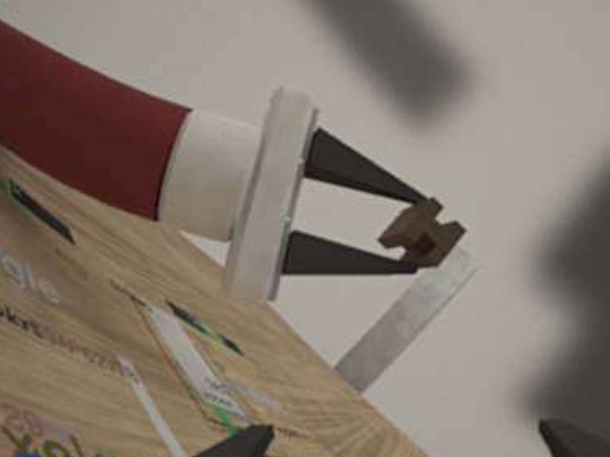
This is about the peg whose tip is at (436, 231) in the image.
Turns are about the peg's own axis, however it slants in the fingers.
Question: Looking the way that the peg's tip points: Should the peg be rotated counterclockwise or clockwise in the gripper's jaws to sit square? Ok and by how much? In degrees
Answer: 30° clockwise

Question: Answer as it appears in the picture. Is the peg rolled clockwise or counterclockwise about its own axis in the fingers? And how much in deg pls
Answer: 30° clockwise
